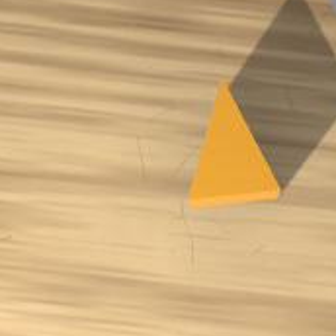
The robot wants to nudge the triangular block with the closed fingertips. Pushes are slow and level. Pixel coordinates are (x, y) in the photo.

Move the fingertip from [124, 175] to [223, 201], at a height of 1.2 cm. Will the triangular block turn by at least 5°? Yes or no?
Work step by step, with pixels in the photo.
In the photo, it goes mostly right.
The center of mass is at [230, 161].
The push's line passes below the center of mass.
Pushing right, below the center of mass, turns it counterclockwise.
Answer: Yes
